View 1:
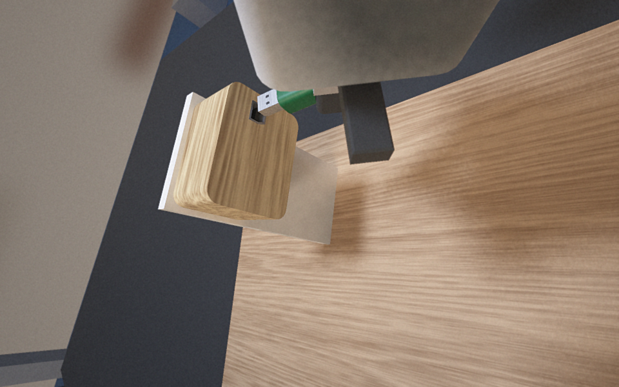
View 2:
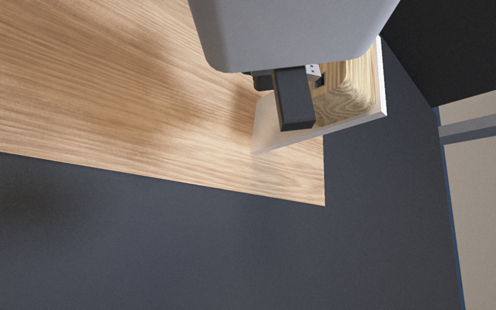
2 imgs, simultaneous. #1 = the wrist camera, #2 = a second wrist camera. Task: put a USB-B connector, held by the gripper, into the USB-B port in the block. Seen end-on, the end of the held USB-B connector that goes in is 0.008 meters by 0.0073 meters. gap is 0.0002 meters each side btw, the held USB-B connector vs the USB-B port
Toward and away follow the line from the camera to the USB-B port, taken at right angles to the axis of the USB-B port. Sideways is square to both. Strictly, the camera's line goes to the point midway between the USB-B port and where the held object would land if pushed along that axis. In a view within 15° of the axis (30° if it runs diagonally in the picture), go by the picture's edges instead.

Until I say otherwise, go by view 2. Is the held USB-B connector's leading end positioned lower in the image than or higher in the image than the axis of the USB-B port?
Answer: higher
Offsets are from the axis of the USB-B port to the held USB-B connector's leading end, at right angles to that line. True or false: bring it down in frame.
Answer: True
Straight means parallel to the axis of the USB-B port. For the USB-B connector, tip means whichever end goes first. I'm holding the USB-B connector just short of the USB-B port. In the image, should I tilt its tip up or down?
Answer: Down
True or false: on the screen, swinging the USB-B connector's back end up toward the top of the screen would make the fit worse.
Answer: False
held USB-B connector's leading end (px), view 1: (262, 107)
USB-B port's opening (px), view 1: (258, 113)
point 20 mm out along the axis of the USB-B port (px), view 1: (286, 102)
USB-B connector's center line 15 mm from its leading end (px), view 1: (289, 96)
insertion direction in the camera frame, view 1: [-0.73, 0.07, 0.68]
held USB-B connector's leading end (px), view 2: (316, 74)
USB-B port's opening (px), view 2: (318, 81)
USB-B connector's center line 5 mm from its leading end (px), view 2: (309, 72)
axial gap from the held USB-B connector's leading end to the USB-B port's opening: 6.3 mm
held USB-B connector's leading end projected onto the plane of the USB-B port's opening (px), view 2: (322, 79)
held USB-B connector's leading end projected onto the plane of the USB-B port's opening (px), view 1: (254, 111)
